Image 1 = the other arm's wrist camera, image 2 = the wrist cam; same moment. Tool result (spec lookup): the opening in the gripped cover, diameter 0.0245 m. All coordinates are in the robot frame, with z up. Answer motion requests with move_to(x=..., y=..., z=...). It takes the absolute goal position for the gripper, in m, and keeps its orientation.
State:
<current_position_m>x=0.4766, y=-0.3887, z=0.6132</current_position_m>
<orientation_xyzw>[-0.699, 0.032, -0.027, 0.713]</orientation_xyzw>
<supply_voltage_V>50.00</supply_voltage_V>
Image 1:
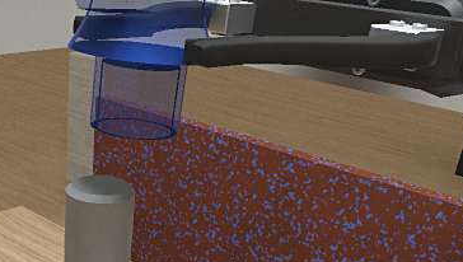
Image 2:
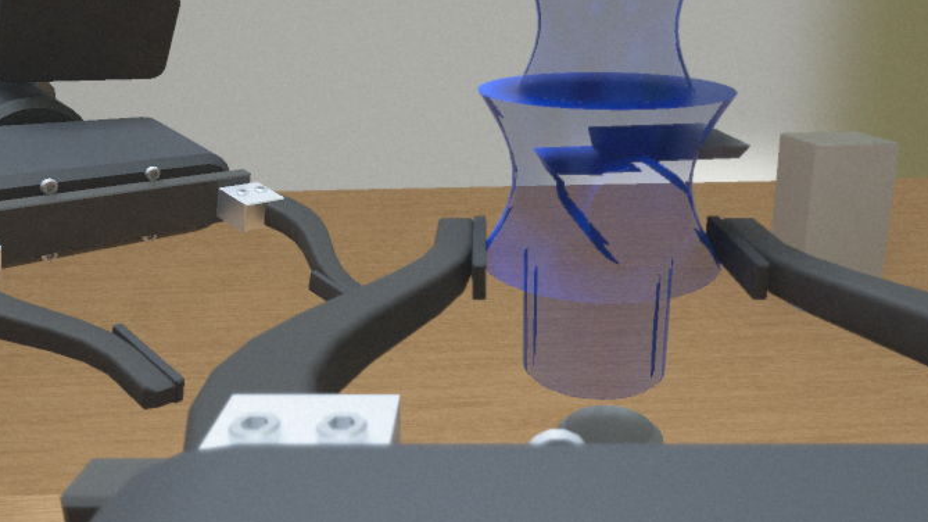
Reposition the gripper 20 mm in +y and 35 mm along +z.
move_to(x=0.4766, y=-0.3687, z=0.6482)
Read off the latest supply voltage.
50.00 V
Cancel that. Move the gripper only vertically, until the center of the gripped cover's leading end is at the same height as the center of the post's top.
move_to(x=0.4766, y=-0.3887, z=0.5941)
